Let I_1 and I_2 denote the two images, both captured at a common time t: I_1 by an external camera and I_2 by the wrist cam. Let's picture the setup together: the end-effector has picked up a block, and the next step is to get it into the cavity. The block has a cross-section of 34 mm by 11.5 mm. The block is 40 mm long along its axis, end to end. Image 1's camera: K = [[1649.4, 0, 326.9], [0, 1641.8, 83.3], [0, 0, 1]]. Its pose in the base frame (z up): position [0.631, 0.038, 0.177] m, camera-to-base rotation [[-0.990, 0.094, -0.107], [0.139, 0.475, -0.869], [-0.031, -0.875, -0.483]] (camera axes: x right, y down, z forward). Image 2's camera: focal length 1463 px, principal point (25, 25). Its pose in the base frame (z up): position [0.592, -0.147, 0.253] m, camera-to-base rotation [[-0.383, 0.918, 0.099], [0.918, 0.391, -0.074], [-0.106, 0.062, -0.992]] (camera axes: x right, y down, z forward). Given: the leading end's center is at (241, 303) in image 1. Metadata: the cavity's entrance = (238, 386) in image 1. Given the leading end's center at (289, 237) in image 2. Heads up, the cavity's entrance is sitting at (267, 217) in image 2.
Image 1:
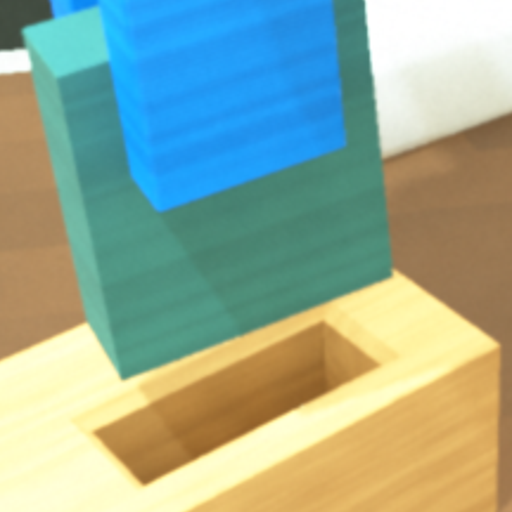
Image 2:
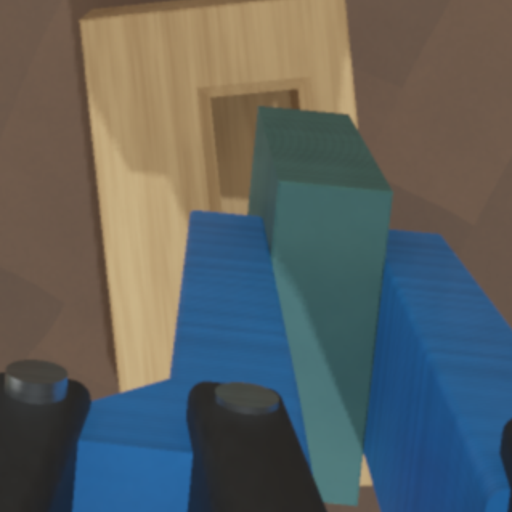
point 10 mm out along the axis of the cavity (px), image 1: (234, 320)
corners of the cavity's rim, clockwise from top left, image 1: (88, 420), (322, 308), (382, 354), (142, 475)
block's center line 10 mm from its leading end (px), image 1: (230, 234)
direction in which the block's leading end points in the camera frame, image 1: [0.10, 0.85, 0.52]
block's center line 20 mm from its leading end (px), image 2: (302, 285)
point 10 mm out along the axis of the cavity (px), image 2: (271, 231)
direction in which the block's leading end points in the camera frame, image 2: [0.10, -0.14, 0.98]
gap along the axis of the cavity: 13.9 mm
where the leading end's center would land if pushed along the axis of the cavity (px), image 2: (282, 216)
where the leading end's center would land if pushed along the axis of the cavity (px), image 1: (248, 395)
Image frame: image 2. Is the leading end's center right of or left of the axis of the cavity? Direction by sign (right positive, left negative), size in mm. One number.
2.1
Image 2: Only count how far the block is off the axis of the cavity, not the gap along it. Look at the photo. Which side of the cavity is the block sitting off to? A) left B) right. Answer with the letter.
B
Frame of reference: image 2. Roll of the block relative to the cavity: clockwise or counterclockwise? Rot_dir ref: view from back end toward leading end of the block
clockwise
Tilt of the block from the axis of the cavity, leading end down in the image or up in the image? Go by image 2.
up
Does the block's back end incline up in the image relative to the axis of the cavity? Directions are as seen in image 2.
no
